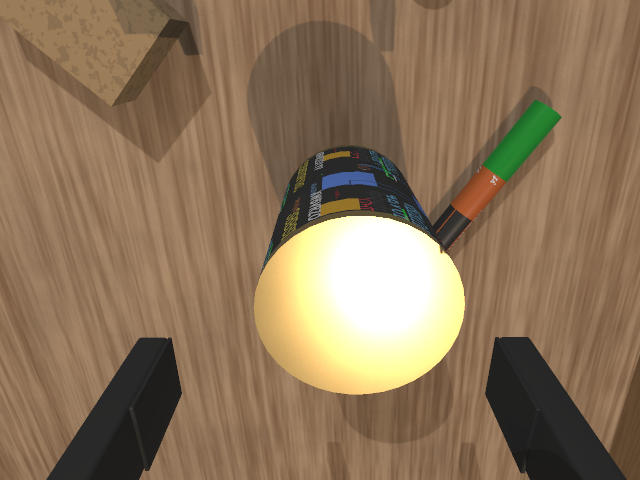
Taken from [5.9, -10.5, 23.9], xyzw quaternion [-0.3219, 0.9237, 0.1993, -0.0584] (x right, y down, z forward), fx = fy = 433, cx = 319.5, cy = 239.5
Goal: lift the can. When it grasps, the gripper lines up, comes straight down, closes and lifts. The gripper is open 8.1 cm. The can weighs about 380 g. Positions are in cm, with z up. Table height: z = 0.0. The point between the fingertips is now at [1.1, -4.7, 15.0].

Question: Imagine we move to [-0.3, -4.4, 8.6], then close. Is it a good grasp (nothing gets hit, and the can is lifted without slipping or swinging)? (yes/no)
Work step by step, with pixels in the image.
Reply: Open fingertips: [253, 283] and [454, 282]
Their height above the table: 8.6 cm
Way in: clear.
The fingers overlap it by 2.4 cm from their tips.
Width at the pads: 7.3 cm
Once gripped, the pads press on it head-on.
Weight: about 380 g
Center of mass: [351, 247], 0.1 cm horizontally from the middle of where it's gripped
The pads can hold that.
Answer: yes
